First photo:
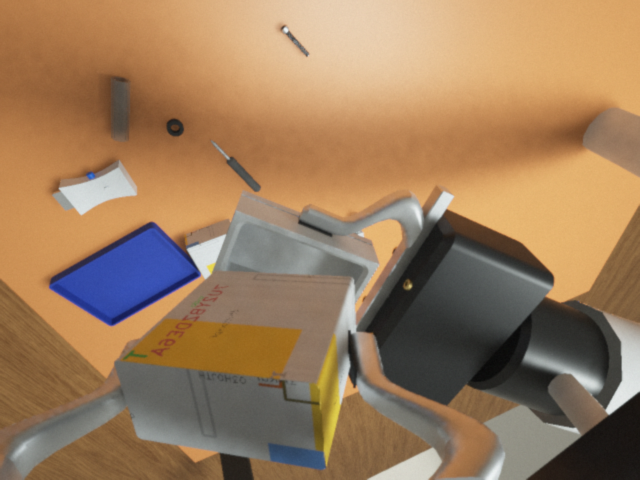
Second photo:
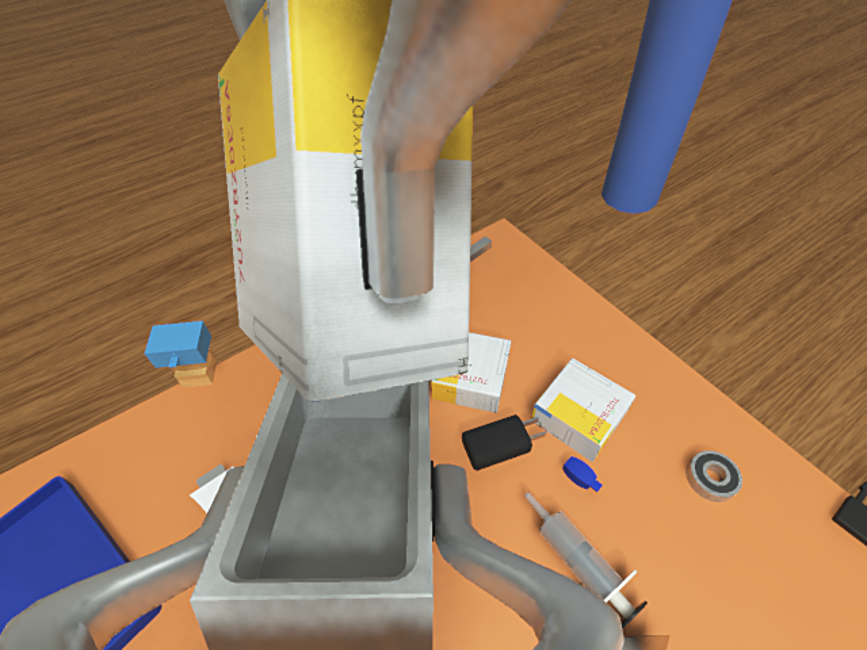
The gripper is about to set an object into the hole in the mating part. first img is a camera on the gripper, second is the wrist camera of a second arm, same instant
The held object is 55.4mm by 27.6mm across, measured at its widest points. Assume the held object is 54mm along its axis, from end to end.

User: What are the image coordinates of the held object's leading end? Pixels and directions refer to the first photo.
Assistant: (283, 305)

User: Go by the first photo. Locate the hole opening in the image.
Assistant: (293, 274)

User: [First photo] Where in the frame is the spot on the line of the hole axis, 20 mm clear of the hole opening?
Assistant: (292, 302)

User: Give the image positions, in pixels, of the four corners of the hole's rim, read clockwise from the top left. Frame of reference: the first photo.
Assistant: (242, 223), (366, 269), (337, 317), (220, 279)

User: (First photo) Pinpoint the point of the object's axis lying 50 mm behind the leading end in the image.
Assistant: (223, 403)

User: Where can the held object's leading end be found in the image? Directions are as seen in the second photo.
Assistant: (335, 345)

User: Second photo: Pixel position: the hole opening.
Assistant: (340, 449)

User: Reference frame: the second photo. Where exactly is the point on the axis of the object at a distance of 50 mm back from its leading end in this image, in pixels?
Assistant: (324, 73)

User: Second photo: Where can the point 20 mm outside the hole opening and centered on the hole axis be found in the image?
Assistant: (332, 373)

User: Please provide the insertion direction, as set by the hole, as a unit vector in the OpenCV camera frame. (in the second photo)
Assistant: [-0.01, 0.87, 0.50]

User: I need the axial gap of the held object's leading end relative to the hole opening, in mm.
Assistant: 24 mm

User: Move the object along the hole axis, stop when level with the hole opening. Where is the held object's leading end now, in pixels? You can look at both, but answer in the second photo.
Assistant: (345, 437)

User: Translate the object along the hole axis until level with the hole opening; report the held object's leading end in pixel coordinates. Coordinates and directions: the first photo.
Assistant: (286, 270)

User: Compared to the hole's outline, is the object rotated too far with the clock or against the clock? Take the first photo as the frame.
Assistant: against

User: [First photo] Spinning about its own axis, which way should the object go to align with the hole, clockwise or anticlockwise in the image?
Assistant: It should go clockwise.

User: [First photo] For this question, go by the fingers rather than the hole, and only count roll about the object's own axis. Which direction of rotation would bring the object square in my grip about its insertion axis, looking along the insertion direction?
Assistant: Clockwise

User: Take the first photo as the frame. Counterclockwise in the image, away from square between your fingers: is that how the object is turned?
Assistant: Yes

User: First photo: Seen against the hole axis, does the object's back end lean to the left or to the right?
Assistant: Left

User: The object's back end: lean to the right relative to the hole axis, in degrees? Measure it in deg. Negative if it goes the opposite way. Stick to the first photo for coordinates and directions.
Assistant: -16.1

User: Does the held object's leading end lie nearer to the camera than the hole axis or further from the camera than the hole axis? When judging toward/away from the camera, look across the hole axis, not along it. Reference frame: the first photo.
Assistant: Nearer

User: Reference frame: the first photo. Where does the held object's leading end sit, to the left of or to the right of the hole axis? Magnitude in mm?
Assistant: Left, 3 mm

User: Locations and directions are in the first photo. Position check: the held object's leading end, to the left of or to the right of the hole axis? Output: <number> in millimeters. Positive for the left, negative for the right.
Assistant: 3

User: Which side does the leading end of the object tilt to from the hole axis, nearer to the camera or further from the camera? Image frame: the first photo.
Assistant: Further

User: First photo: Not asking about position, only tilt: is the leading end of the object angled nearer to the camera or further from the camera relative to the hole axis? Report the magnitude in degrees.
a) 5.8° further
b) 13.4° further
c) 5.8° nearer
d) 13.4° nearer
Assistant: a

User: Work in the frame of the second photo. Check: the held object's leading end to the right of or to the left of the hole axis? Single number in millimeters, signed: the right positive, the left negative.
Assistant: 1
